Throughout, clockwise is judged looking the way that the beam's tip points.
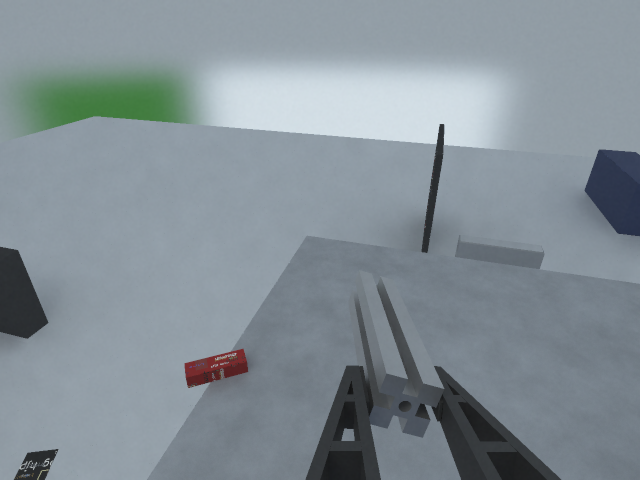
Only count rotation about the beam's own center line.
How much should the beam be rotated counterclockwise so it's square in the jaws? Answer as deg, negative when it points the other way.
+16

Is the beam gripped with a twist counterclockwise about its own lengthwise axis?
No

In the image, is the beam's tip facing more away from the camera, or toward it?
Away
